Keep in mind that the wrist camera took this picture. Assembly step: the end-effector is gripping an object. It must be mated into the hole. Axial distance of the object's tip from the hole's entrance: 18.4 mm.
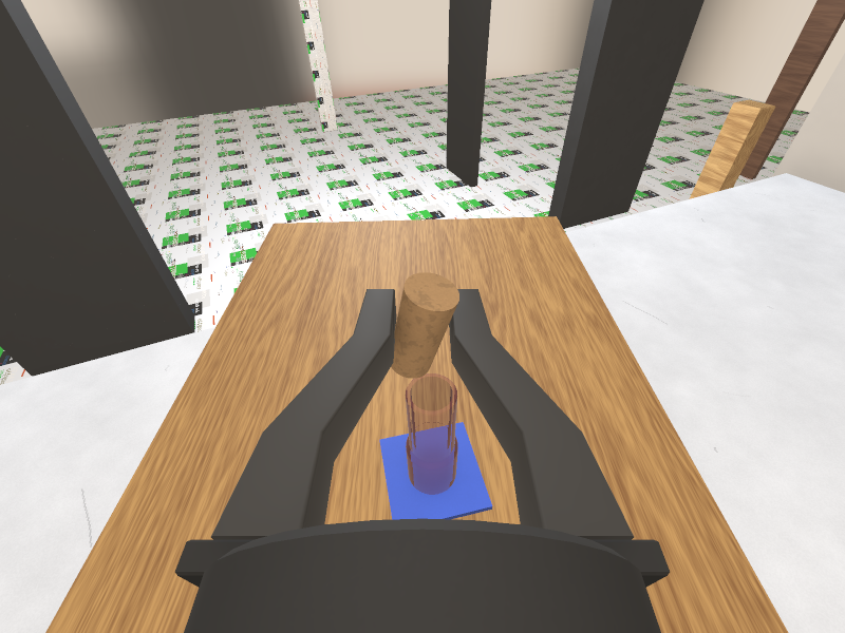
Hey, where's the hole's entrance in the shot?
(431, 393)
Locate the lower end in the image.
(409, 360)
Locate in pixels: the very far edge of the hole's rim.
(430, 376)
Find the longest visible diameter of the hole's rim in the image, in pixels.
42
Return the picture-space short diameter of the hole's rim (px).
34
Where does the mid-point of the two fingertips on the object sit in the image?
(422, 304)
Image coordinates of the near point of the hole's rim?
(432, 411)
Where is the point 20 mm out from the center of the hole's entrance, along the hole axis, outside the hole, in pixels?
(431, 359)
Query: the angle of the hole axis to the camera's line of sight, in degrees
37
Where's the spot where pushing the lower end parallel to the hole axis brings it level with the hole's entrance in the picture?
(411, 391)
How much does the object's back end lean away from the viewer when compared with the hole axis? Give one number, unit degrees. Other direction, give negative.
-3
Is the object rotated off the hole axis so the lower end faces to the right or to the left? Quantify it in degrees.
14 degrees left
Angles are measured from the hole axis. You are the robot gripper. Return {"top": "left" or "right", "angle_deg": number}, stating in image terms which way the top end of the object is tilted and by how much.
{"top": "right", "angle_deg": 14}
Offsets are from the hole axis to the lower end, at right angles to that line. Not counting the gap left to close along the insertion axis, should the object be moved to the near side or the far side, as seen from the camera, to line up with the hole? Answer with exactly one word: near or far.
near
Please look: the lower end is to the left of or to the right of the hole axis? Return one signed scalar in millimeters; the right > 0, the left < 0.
-7.8
